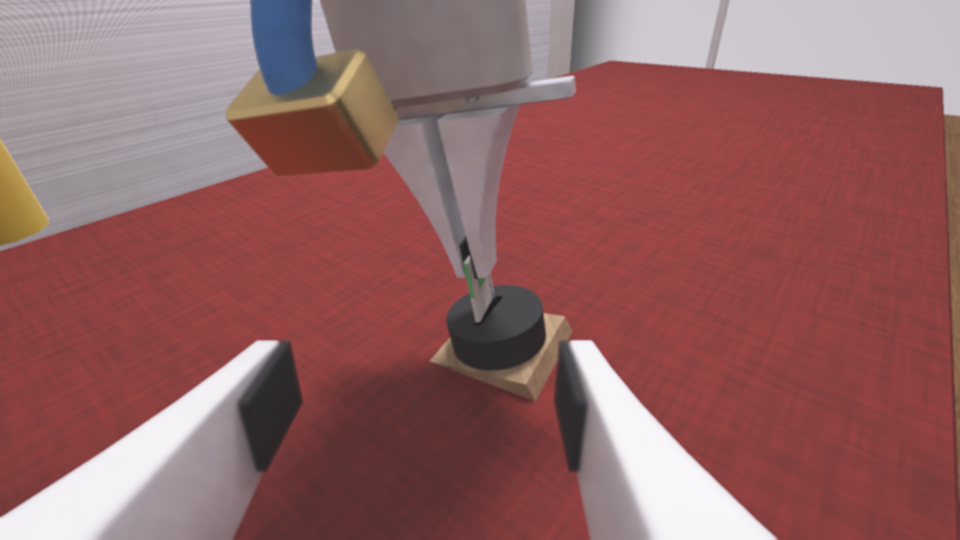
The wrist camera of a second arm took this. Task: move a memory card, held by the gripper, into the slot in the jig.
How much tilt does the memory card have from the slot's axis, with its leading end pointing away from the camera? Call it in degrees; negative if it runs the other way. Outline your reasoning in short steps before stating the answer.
Leading end at [485, 307]
10 mm back along its center line: [482, 290]
If it were straight, that would be at [482, 290]
The difference has a component of 0.0 px away from the camera
At about 1.07 px/mm, that's 0.0 / 1.07 = 0.0 mm
Its rear end leans asin(0.0 / 10) = 0° that way
So: 0
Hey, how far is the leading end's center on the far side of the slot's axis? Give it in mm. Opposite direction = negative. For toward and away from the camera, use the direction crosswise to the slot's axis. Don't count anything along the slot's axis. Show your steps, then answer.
Leading end at [485, 307], slot at [489, 309]
Gap along the axis ≈ 1.1 mm
Pushed straight in, it lands at [485, 309]
Its miss has a component of 0.9 px away from the camera
Scale that way ≈ 1.12 px/mm
Offset = 0.9 / 1.12 = 0.8 mm
So: +0.8
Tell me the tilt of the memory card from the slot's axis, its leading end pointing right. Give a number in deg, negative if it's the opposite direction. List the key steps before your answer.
Leading end at [485, 307]
10 mm back along its center line: [482, 290]
If it were straight, that would be at [482, 290]
The difference has a component of 0.1 px right
At about 2.06 px/mm, that's 0.1 / 2.06 = 0.0 mm
Its rear end leans asin(0.0 / 10) = 0° that way
So: 0
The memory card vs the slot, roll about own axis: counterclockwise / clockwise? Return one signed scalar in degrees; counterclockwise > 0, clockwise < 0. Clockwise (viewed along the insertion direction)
+10
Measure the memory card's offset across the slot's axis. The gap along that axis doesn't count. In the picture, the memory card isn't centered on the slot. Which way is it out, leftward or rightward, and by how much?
Leftward, 1.5 mm
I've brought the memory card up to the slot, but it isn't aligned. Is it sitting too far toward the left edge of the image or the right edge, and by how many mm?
The left edge, 1.5 mm
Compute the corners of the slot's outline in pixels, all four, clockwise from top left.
[496, 295], [503, 296], [480, 325], [473, 324]
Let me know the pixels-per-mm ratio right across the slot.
2.0
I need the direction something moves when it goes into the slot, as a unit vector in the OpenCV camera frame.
[0.17, 0.86, 0.48]
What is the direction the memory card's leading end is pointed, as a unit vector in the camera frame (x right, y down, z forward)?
[0.17, 0.86, 0.47]
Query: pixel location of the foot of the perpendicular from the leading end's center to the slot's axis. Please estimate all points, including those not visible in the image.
[488, 308]
